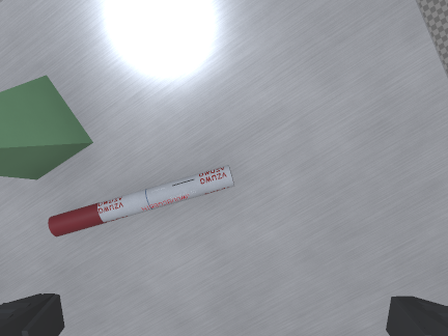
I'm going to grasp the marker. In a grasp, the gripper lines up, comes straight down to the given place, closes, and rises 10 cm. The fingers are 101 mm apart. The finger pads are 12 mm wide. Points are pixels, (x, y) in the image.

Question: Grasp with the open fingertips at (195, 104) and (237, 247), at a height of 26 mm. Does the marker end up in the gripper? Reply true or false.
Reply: false
